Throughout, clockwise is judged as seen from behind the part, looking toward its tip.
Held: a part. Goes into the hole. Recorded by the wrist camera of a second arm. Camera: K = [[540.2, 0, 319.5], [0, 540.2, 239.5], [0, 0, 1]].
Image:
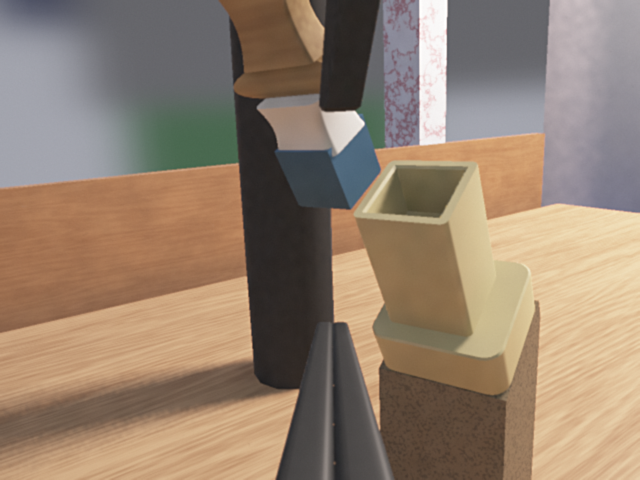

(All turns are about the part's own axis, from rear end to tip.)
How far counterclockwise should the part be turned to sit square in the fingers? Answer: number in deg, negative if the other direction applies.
-25
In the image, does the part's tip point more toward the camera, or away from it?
Away
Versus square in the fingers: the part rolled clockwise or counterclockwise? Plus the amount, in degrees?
Counterclockwise, 25 degrees
